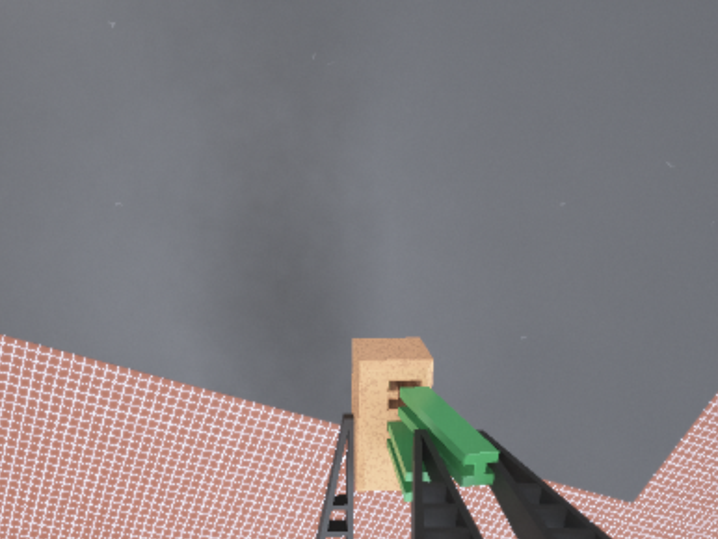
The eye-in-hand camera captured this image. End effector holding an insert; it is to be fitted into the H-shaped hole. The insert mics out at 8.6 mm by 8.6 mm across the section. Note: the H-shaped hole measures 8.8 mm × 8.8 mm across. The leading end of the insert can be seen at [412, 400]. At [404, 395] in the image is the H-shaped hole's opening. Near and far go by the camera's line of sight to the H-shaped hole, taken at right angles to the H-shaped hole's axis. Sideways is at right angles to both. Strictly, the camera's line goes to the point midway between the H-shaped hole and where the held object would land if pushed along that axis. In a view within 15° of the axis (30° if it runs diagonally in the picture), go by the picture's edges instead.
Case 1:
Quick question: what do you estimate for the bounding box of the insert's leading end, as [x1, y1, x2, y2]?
[397, 386, 427, 415]

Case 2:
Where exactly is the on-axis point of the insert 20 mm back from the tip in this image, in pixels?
[442, 430]

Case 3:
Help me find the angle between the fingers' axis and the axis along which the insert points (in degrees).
12

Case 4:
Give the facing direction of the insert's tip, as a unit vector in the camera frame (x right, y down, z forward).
[-0.24, -0.34, 0.91]

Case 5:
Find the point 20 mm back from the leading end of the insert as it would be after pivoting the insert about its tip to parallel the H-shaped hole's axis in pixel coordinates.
[427, 431]

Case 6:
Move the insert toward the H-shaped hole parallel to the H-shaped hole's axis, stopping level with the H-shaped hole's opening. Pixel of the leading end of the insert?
[412, 399]

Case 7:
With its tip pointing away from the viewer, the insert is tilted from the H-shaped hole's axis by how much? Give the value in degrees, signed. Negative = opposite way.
-5

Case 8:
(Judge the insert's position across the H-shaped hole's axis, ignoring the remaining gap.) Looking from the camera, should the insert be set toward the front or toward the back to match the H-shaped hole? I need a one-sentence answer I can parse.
It should be set toward the front.

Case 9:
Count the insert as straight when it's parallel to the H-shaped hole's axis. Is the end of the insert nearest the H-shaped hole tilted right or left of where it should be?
left

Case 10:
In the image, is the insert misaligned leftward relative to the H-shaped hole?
No

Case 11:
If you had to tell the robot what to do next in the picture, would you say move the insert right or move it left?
I'd say move it left.
